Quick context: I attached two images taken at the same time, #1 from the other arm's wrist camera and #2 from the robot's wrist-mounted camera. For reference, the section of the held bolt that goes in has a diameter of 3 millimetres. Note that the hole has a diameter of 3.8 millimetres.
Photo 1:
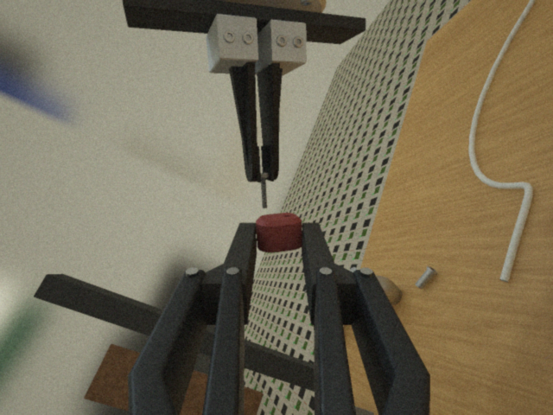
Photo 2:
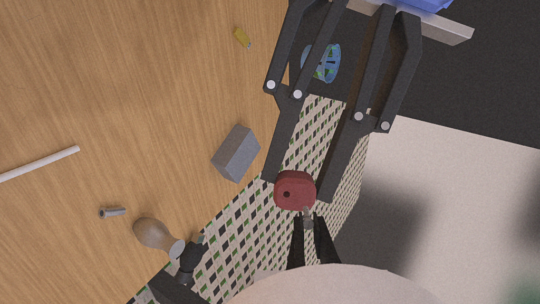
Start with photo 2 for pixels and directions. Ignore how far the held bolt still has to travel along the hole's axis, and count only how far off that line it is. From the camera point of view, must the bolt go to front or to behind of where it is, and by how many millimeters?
To front, 7.1 mm
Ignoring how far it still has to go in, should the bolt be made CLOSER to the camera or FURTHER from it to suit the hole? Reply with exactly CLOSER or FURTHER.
CLOSER
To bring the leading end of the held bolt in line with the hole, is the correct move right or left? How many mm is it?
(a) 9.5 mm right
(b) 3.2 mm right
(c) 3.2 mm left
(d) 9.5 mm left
d
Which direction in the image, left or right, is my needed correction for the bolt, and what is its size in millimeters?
Left, 9.5 mm
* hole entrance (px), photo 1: (287, 216)
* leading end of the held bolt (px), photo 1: (264, 208)
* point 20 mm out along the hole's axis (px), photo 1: (285, 178)
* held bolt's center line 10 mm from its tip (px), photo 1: (263, 189)
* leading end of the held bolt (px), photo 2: (305, 208)
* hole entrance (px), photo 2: (286, 194)
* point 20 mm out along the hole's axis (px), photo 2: (287, 210)
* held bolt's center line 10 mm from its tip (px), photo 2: (306, 216)
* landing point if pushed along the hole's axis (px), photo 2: (305, 204)
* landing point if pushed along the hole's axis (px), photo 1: (265, 215)
